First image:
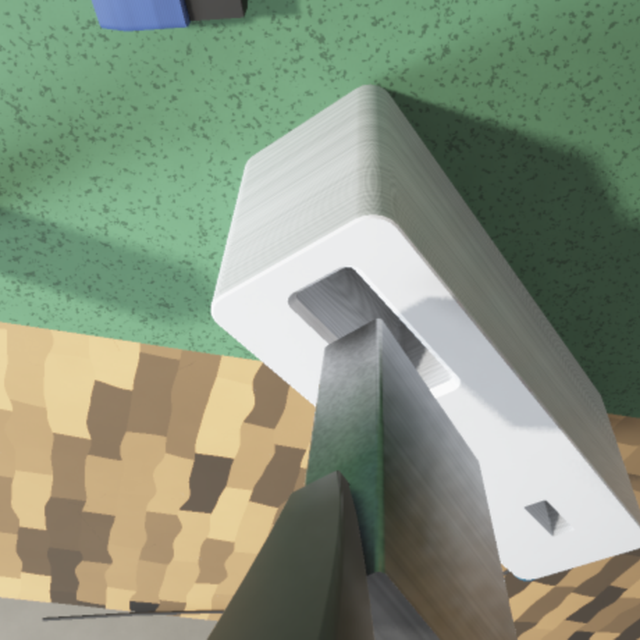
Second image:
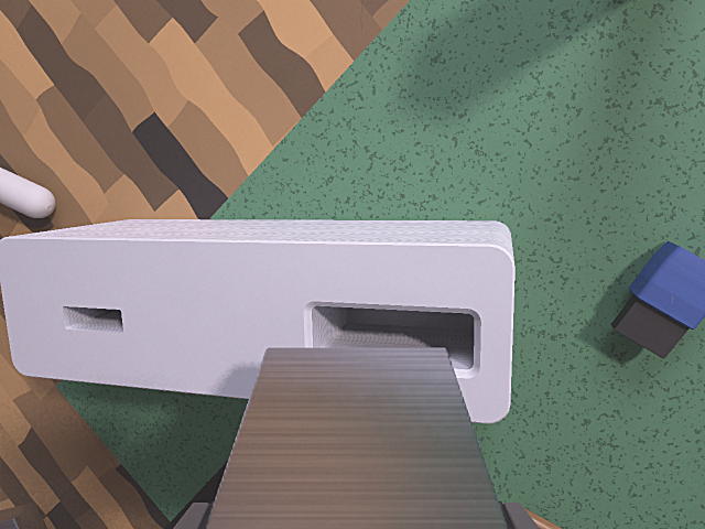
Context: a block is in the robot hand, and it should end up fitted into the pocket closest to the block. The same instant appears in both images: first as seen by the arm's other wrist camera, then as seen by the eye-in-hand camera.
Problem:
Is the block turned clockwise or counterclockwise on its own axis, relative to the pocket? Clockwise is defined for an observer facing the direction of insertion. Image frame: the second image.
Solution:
Clockwise

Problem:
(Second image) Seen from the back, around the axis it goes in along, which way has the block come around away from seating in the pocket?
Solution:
Clockwise

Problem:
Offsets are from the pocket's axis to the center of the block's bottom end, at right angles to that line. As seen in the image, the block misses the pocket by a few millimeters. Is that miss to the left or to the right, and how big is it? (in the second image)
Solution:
To the left, 4.8 mm

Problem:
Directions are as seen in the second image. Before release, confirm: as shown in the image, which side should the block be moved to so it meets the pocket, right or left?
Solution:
Right

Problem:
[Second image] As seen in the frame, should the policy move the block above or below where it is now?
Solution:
Above

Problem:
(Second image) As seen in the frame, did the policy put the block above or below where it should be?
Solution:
Below

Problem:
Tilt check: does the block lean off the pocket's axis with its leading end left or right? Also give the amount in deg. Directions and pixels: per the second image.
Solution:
15° left

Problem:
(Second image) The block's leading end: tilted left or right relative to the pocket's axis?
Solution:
Left

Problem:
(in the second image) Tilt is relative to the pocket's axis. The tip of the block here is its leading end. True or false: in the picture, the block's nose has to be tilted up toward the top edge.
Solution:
False

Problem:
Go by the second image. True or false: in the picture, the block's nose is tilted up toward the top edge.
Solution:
True

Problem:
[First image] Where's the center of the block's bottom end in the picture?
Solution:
(404, 408)

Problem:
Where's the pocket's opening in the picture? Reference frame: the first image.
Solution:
(379, 345)

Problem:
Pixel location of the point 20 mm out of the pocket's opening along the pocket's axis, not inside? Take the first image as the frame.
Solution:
(380, 405)

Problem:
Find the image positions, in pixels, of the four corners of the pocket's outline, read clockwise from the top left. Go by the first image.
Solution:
(292, 300), (350, 269), (455, 384), (402, 406)

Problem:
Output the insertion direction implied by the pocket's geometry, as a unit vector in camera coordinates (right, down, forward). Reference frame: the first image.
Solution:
[-0.02, -0.67, 0.74]

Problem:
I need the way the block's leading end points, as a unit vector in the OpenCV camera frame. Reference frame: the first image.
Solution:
[0.00, -0.42, 0.91]

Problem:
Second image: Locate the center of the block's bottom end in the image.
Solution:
(356, 373)

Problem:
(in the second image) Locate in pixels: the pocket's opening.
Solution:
(388, 338)

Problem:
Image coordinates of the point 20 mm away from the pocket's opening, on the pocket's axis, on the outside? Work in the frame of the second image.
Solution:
(373, 362)

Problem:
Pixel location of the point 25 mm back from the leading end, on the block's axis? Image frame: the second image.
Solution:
(356, 430)

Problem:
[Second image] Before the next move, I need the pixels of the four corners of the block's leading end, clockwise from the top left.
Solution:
(265, 347), (447, 347), (444, 398), (268, 398)

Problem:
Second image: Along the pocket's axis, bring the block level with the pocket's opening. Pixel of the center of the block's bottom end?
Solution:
(373, 349)

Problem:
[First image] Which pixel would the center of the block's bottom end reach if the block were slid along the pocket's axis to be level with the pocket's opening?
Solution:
(401, 349)

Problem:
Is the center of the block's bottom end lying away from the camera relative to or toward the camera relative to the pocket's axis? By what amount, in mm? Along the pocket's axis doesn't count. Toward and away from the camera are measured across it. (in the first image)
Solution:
2.2 mm away

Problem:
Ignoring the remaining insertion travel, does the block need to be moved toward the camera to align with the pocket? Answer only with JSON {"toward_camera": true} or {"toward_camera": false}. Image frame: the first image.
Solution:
{"toward_camera": true}
